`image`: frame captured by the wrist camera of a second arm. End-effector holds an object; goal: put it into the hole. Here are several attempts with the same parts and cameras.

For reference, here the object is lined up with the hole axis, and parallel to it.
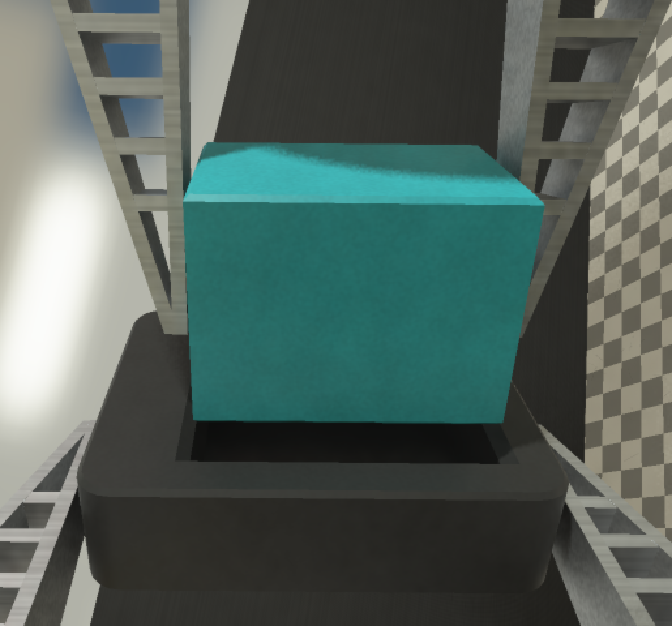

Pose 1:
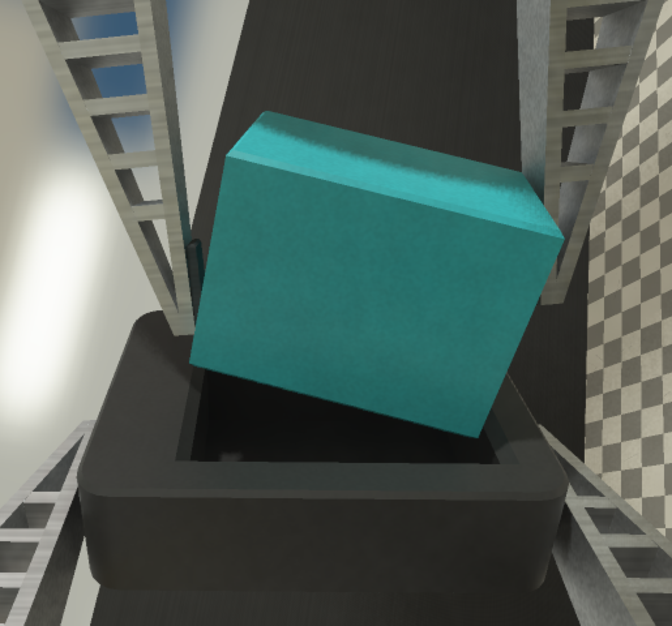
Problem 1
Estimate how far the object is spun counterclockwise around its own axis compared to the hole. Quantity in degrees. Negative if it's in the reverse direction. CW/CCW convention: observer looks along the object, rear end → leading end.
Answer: -8.5
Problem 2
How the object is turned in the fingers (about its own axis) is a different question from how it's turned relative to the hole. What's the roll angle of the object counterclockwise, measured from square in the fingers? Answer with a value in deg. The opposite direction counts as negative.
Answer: -8.9
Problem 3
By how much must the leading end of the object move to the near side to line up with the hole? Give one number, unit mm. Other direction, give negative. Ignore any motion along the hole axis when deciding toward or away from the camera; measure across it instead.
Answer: 5
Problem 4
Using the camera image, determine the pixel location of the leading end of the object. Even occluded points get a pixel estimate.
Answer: (337, 355)
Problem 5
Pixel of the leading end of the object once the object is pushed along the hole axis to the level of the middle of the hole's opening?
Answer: (335, 380)
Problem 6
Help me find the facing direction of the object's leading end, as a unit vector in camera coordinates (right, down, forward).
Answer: [-0.20, 0.86, 0.46]

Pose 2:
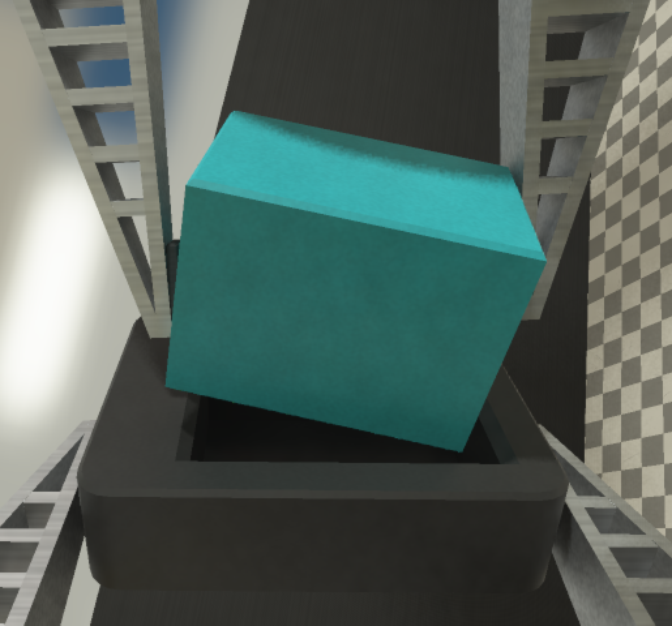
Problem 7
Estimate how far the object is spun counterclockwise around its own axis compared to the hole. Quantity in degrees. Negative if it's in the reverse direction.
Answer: -7.5
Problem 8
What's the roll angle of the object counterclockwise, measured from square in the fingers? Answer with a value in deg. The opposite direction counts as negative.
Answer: -8.7
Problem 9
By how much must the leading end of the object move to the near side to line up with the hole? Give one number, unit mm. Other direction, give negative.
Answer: 2
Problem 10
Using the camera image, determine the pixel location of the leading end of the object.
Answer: (319, 362)
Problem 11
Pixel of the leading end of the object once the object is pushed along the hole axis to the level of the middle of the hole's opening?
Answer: (318, 389)
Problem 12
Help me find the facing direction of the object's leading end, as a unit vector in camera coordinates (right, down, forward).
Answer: [-0.16, 0.82, 0.56]

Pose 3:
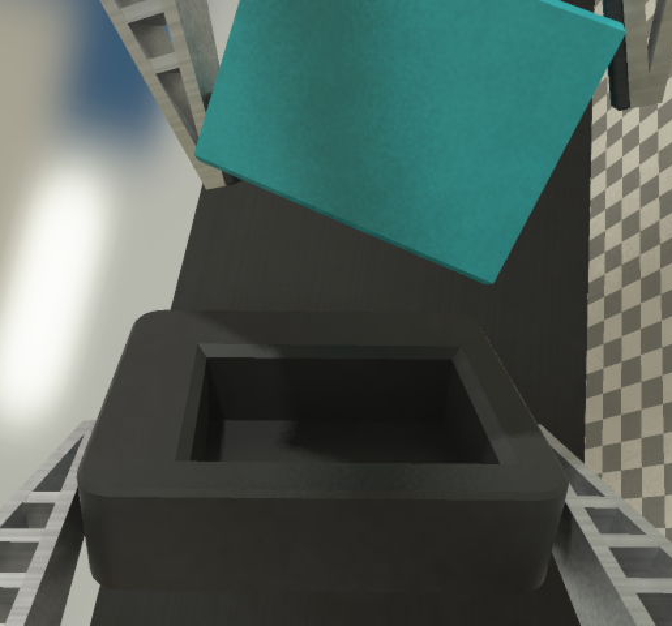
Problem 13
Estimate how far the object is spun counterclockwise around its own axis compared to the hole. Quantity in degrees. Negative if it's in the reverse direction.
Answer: -17.9
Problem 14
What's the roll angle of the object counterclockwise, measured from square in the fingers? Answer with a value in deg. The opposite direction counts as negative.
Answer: 4.0
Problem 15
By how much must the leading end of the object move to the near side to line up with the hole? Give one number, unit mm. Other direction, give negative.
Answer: 8
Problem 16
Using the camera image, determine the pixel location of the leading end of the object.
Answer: (355, 202)
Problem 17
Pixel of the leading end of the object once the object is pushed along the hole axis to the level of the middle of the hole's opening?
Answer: (344, 373)
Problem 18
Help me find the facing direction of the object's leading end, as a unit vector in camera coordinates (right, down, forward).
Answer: [-0.33, 0.85, 0.41]

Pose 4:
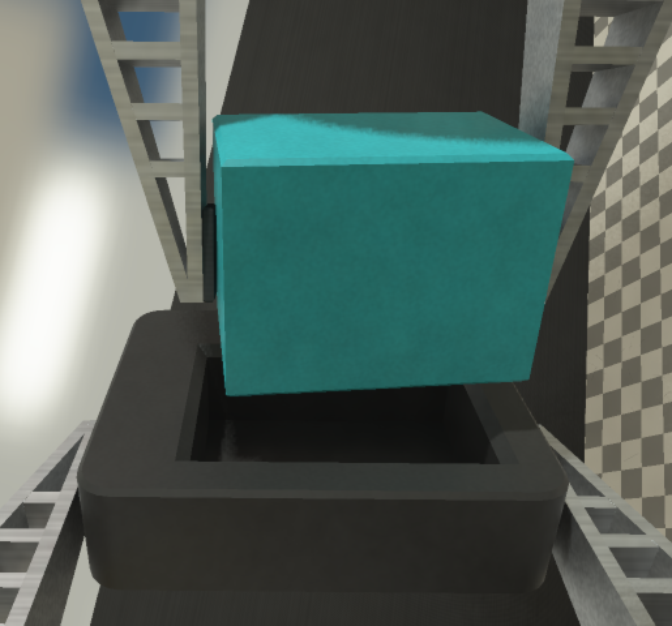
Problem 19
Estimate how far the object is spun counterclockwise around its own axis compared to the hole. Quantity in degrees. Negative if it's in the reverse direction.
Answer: 6.4
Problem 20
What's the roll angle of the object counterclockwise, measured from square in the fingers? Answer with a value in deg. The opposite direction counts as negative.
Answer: 6.4
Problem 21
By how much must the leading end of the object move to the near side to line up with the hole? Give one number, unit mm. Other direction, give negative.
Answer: 3
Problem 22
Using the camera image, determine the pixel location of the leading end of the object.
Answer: (357, 342)
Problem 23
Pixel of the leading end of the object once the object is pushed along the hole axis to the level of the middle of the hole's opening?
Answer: (354, 389)
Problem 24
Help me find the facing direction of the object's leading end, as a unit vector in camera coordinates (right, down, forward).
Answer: [-0.01, 0.89, 0.45]

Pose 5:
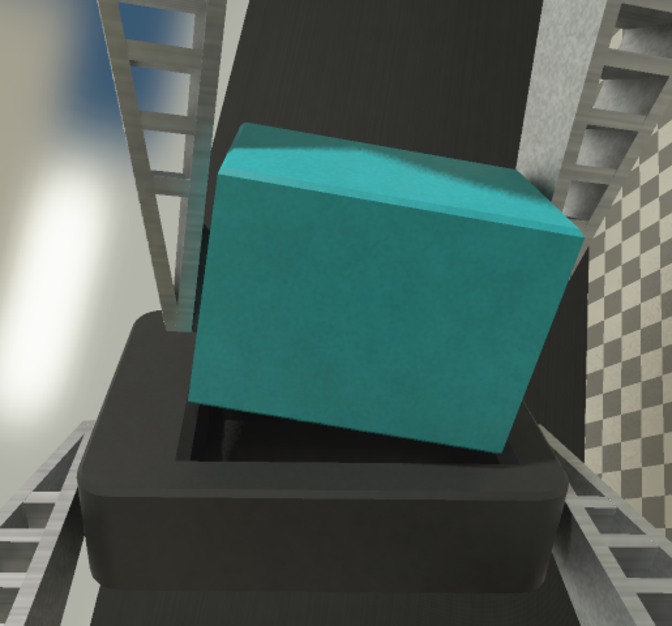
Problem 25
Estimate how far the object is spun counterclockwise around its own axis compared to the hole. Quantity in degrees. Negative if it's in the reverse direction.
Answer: -3.1
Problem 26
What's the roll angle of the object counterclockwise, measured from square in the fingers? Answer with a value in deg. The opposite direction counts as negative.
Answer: -14.0
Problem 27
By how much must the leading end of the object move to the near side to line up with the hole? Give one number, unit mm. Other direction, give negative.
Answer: -3
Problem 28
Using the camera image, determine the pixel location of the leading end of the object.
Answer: (340, 376)
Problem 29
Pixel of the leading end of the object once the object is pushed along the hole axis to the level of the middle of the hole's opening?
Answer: (338, 405)
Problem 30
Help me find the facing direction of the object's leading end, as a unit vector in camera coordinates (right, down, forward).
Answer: [-0.16, 0.88, 0.44]

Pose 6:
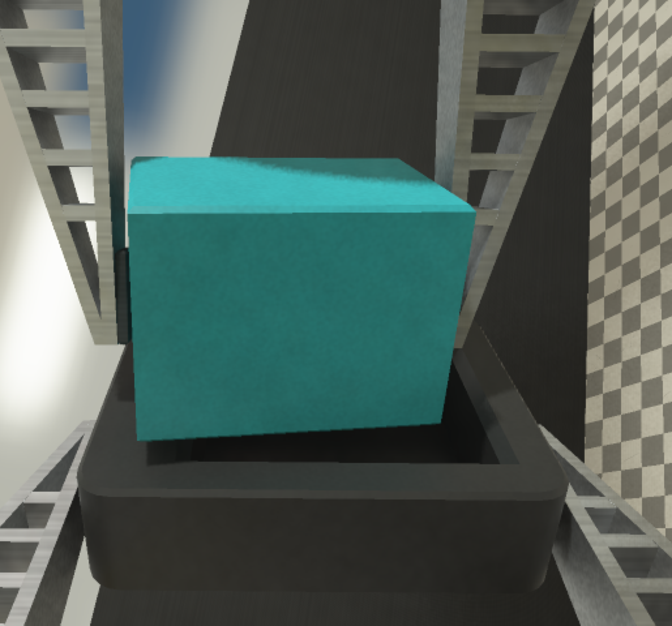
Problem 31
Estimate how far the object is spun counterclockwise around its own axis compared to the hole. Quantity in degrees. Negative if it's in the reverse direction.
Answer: 9.4
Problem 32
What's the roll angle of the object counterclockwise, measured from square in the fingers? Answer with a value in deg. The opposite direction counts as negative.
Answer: 9.5
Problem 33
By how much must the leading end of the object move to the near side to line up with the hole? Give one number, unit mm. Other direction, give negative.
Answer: -2
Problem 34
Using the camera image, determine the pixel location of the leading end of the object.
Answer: (276, 384)
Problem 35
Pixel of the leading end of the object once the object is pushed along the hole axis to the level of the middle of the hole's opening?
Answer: (276, 398)
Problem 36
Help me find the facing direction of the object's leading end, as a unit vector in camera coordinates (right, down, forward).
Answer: [-0.04, 0.91, 0.41]

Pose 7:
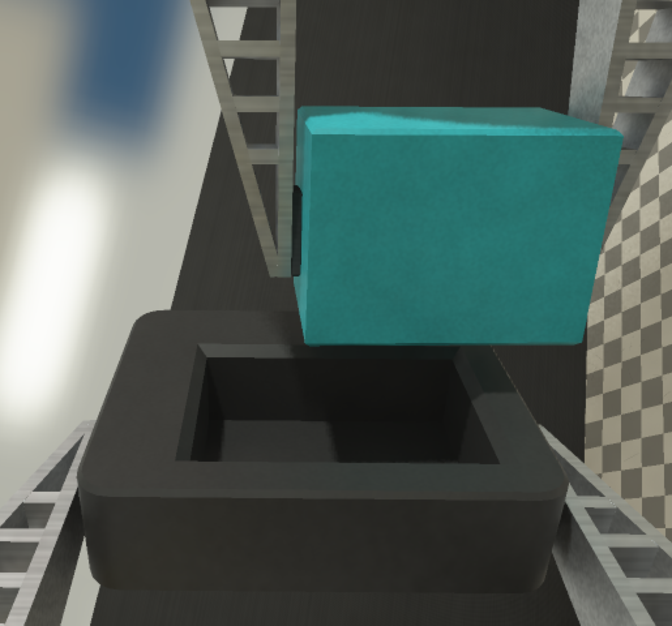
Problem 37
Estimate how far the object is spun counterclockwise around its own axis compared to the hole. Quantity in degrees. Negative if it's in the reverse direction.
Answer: 1.9
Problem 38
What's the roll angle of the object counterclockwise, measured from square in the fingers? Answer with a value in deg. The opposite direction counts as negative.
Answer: 0.0
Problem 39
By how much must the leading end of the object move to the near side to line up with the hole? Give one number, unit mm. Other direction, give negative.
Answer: 19
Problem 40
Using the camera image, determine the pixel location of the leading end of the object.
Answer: (422, 311)
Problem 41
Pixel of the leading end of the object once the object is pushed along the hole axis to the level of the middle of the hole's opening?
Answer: (417, 353)
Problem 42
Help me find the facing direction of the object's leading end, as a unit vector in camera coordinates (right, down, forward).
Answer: [-0.01, 0.92, 0.39]
